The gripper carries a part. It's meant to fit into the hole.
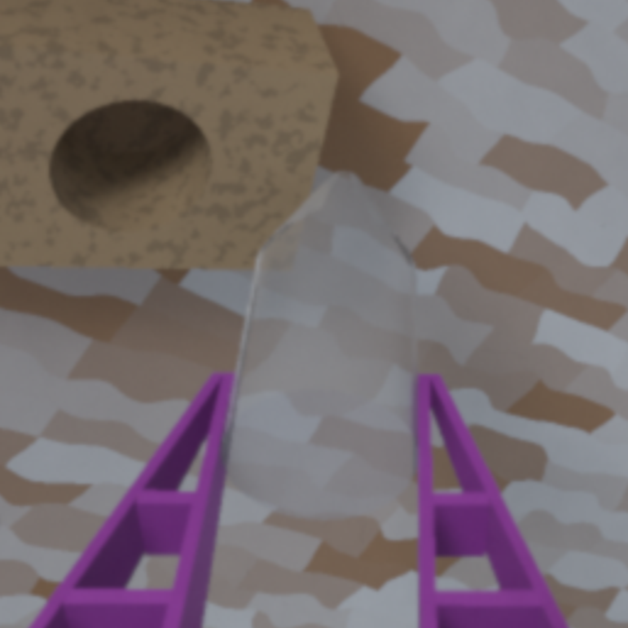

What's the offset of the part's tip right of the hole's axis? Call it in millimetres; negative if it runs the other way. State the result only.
34.3
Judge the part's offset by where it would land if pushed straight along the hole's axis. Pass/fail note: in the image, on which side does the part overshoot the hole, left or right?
Right
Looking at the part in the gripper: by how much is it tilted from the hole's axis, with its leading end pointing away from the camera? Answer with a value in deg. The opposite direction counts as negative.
-1
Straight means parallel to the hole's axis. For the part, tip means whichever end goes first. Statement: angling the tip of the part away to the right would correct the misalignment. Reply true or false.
false
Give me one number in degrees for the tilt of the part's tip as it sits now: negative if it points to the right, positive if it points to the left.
-15°
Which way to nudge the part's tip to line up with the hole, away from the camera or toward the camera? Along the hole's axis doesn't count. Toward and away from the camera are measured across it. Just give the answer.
toward
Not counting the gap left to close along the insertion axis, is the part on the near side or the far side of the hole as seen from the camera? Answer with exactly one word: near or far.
far
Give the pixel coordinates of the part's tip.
(343, 185)
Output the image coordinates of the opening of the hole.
(132, 168)
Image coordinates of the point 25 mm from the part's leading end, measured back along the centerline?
(335, 286)
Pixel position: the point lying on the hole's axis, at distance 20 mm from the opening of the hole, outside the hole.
(136, 242)
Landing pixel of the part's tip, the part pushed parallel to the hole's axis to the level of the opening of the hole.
(340, 177)
